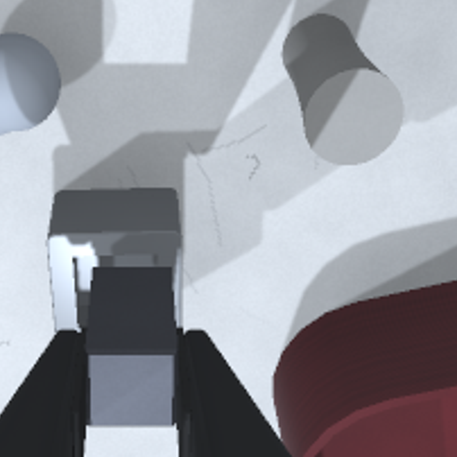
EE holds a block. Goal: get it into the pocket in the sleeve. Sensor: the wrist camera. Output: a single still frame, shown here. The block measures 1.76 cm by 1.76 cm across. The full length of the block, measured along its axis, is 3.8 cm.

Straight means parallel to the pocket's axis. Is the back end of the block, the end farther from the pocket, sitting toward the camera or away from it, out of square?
Toward the camera
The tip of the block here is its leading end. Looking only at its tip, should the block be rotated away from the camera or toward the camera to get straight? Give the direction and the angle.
Toward the camera, 4°
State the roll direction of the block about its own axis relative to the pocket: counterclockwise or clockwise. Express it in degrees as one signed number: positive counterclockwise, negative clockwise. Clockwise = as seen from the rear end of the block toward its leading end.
-2
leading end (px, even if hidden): [132, 300]
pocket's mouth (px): [116, 292]
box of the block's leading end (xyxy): [96, 268, 167, 331]
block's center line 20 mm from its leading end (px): [131, 344]
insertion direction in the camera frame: [0.00, -0.58, 0.81]
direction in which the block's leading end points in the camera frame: [0.00, -0.53, 0.85]
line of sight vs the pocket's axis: 30°
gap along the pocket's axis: 4.4 mm
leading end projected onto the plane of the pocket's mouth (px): [132, 291]
